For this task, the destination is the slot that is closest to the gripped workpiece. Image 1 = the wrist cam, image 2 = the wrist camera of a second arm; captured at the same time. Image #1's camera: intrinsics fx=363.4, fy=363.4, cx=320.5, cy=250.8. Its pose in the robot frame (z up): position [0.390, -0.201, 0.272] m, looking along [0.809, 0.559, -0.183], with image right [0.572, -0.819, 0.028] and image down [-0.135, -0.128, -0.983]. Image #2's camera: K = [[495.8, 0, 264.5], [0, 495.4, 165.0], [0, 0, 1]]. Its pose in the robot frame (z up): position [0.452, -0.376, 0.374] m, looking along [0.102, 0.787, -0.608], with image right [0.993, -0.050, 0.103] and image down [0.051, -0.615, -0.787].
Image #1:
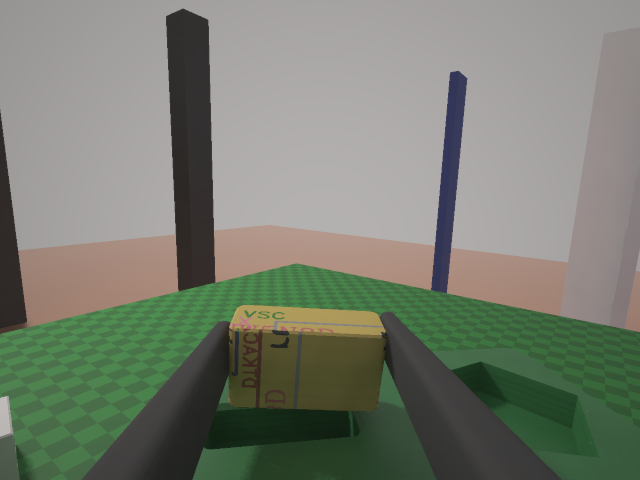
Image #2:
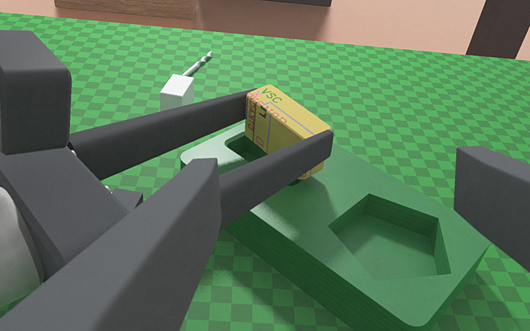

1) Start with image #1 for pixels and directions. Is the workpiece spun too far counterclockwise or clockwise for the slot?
Clockwise

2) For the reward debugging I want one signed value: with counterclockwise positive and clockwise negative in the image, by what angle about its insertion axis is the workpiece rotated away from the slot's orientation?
-6°

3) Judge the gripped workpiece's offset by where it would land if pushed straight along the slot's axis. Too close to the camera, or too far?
Too far.

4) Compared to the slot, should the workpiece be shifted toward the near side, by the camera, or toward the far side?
Toward the near side, 4.8 mm.

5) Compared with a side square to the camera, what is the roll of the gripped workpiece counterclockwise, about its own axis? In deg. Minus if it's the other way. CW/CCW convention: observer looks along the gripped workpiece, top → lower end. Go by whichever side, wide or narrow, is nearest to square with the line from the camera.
3

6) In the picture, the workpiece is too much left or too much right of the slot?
Too much right

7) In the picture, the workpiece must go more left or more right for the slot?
More left

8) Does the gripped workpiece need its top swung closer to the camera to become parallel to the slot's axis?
no

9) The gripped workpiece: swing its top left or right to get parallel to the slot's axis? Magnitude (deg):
3 degrees left

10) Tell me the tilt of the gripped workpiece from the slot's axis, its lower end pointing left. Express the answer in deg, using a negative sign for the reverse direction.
3
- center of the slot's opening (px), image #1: (282, 418)
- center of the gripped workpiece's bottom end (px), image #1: (303, 392)
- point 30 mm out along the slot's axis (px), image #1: (283, 346)
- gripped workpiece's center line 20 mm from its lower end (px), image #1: (307, 347)
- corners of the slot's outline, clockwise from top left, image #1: (209, 406), (348, 396), (363, 432), (200, 446)
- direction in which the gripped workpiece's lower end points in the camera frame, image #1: [-0.08, 0.96, 0.26]
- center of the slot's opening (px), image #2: (267, 156)
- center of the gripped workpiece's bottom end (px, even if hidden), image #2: (282, 150)
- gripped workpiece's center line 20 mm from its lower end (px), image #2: (285, 125)
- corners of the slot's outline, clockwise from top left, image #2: (224, 143), (248, 131), (312, 171), (289, 185)
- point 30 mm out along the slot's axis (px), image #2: (272, 117)
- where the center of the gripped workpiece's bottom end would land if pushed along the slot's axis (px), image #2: (281, 160)
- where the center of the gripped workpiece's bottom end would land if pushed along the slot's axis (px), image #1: (303, 410)

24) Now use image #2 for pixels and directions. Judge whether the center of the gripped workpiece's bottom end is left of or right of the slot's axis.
right
